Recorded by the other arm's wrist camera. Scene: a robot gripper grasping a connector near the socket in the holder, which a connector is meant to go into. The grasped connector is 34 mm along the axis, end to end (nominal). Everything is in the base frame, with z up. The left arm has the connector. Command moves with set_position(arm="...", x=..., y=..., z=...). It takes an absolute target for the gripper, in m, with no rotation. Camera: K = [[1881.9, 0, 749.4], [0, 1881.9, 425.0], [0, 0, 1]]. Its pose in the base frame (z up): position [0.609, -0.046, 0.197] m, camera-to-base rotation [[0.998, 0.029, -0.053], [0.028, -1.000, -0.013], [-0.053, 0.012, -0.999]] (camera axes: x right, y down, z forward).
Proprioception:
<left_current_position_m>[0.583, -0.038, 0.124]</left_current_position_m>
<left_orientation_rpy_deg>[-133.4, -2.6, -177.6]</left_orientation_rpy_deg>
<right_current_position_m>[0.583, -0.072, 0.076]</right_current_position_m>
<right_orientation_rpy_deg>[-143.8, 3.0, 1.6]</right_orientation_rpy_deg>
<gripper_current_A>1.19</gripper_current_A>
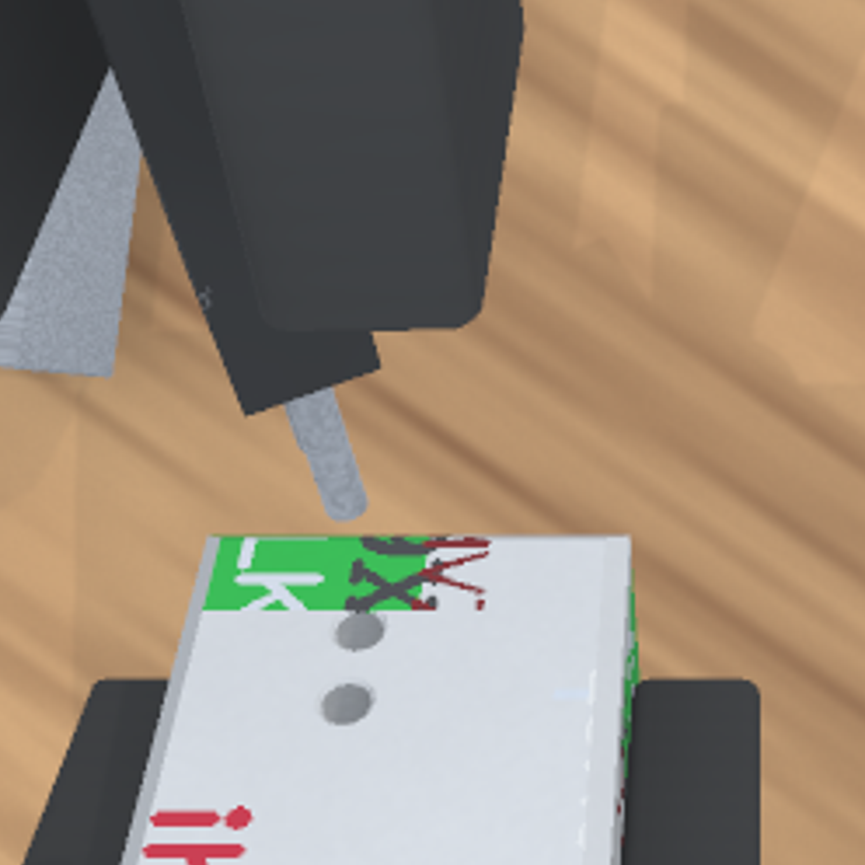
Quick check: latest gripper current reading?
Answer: 1.19 A
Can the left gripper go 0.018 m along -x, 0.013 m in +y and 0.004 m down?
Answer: set_position(arm="left", x=0.565, y=-0.025, z=0.120)
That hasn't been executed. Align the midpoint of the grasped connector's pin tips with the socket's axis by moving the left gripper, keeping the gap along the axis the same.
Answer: set_position(arm="left", x=0.580, y=-0.036, z=0.122)
